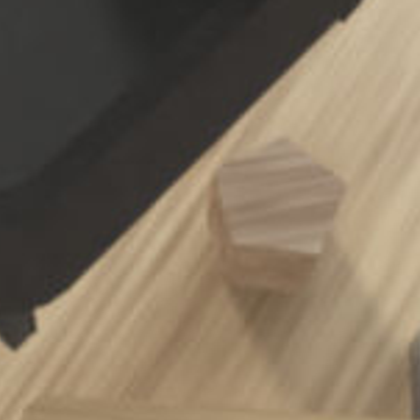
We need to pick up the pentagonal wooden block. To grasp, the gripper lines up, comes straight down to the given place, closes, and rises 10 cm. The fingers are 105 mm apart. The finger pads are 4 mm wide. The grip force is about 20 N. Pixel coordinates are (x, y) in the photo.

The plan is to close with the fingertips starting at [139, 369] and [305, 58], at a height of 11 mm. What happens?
It slips out as the fingers close.
